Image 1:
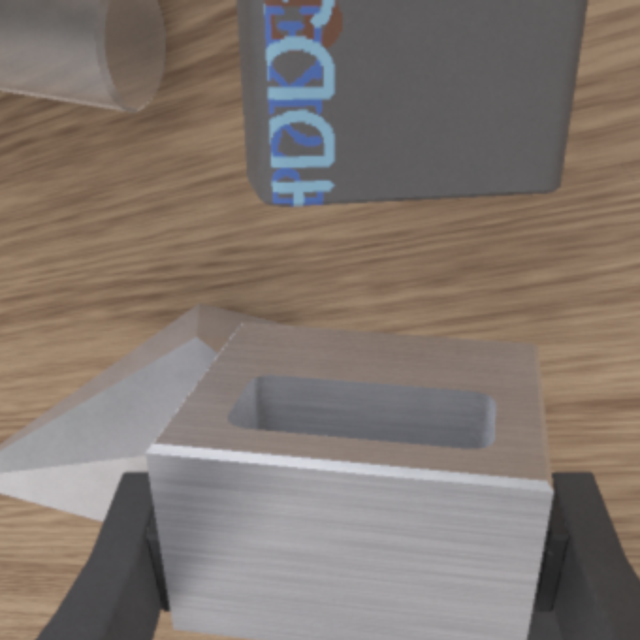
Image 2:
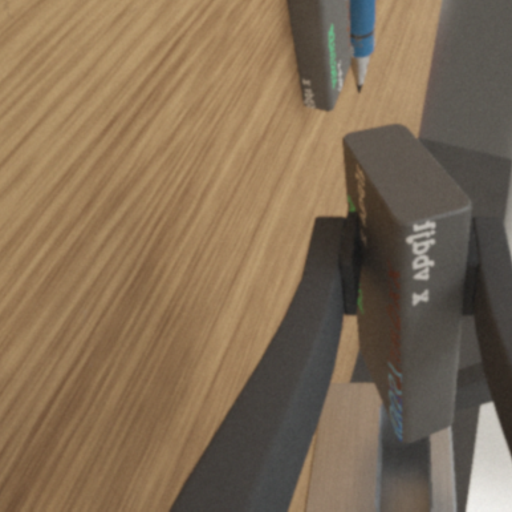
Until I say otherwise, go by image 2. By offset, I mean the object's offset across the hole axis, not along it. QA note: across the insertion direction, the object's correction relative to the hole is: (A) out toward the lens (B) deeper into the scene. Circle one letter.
A

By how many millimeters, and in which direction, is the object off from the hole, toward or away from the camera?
3 mm away from the camera

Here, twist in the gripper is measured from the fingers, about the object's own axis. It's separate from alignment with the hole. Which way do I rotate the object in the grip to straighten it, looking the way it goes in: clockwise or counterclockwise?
clockwise

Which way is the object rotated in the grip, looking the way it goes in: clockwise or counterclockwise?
counterclockwise

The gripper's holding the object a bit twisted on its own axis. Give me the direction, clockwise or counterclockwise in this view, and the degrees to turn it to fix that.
Clockwise, 23.1°

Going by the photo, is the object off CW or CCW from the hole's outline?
It's off 23.1° CCW.

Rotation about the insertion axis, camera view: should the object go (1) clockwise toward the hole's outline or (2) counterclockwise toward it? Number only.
1

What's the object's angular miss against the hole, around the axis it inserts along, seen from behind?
23.1 degrees counterclockwise
